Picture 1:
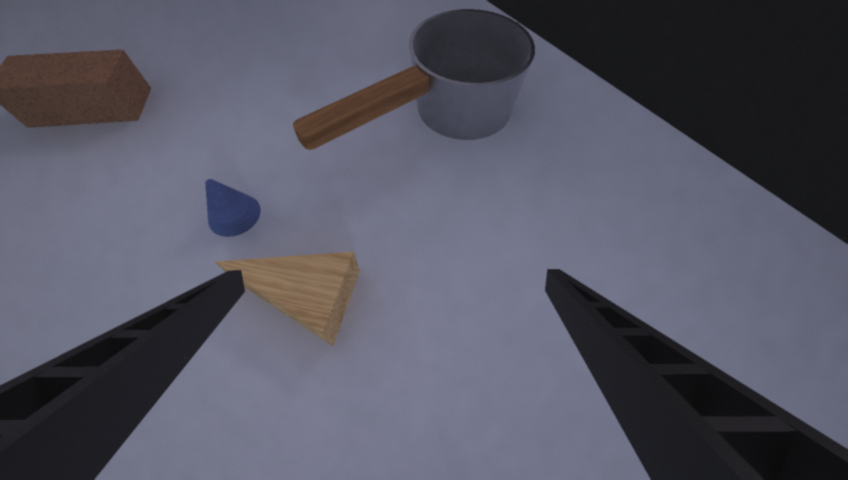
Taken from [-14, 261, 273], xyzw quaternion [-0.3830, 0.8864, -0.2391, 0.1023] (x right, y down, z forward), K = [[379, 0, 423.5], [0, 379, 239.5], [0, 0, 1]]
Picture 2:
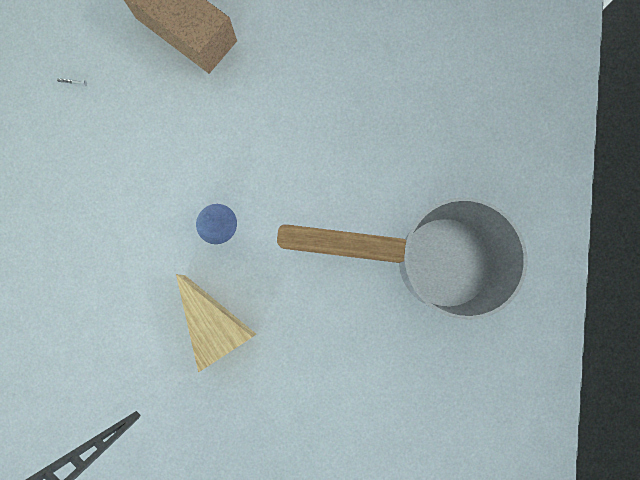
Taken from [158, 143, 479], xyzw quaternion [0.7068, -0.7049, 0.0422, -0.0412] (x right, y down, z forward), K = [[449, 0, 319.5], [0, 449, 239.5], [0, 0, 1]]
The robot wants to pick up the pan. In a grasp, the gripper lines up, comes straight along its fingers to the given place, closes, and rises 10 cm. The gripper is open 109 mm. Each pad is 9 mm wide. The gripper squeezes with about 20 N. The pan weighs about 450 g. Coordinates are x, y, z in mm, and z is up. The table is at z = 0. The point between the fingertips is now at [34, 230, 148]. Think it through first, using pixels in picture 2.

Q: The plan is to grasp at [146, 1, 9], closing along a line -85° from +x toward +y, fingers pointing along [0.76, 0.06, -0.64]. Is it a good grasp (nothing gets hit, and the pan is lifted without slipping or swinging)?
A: Open fingertips: [404, 309] and [509, 301]
Their height above the table: 9 mm
Way in: clear.
The fingers overlap it by 11 mm from their tips.
They only catch its edge, so the first finger pushes it aside.
Answer: No.
